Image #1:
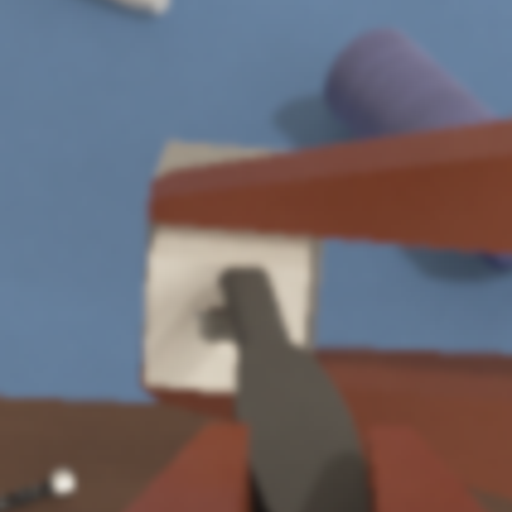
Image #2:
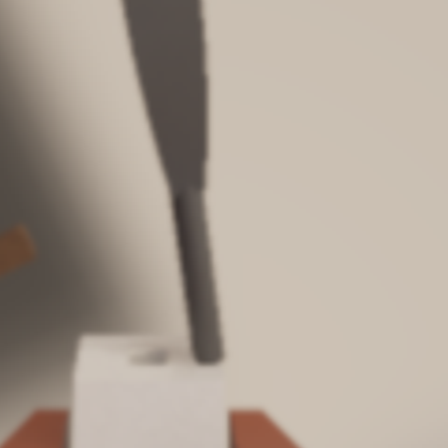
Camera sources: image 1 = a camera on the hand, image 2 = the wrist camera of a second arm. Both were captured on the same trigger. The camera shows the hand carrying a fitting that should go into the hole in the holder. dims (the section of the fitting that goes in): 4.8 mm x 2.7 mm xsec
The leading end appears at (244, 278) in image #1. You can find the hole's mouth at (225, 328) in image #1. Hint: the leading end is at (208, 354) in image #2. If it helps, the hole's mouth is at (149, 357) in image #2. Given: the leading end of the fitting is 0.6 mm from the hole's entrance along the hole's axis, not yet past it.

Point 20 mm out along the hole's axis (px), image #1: (213, 406)
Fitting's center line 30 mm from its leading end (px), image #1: (294, 449)
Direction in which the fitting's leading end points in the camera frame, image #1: [-0.18, -0.53, 0.83]
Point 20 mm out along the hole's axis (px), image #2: (149, 119)
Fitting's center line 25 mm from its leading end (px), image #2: (168, 60)
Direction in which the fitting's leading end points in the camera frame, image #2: [0.14, 0.86, 0.48]
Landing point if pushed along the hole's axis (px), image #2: (208, 361)
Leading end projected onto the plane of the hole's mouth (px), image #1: (244, 276)
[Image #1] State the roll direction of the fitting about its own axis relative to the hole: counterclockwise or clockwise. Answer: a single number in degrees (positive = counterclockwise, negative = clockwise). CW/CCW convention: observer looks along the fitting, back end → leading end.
3.9
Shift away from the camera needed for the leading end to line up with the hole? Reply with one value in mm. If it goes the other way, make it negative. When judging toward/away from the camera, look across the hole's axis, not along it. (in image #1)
5
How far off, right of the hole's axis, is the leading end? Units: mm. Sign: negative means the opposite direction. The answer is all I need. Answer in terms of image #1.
1
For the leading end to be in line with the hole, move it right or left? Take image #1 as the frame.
Left
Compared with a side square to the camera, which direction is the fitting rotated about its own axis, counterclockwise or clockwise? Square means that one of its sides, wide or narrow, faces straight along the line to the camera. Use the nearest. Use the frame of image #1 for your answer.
Clockwise
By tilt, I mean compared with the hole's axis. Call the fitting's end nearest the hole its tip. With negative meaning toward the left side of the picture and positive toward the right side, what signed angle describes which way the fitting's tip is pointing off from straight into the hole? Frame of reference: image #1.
-10.5°
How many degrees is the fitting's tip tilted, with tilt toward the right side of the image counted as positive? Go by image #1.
-10.5°
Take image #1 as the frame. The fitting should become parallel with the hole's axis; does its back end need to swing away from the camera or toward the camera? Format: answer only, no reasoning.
Toward
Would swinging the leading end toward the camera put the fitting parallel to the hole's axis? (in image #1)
No
